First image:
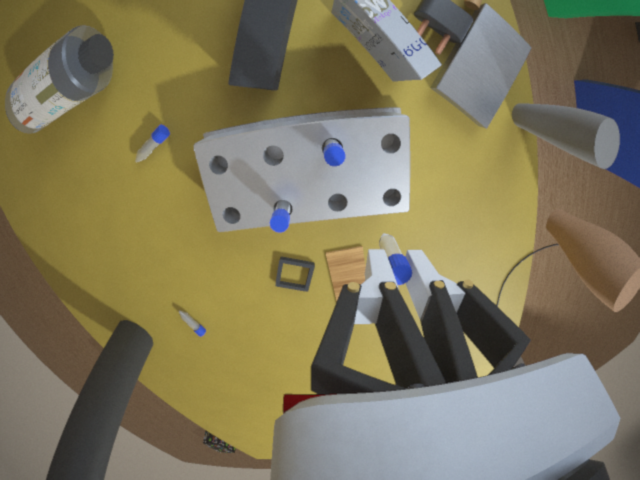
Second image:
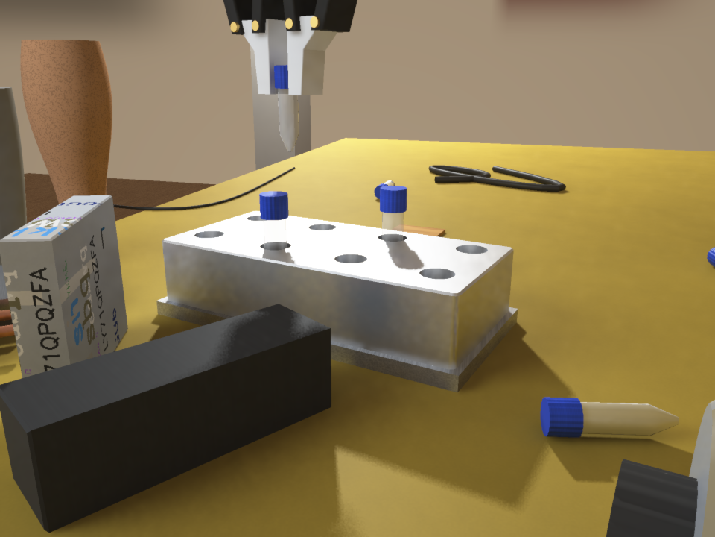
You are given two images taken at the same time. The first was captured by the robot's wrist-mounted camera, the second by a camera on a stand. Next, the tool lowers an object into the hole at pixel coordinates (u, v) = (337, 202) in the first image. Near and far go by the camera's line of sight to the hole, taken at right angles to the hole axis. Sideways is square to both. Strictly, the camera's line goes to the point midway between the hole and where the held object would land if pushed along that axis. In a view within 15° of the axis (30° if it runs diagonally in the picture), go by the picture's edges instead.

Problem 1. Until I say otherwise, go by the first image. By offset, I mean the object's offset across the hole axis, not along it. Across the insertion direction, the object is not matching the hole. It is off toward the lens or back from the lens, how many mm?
Back from the lens, 14.8 mm.
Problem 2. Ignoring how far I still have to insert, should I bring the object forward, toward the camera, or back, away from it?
I should bring it forward.
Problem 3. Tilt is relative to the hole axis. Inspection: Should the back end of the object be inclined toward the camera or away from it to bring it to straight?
The back end should be inclined 2° away from the camera.
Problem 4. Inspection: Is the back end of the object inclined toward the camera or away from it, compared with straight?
The back end is inclined 2° toward the camera.
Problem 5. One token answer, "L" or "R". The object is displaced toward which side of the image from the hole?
R
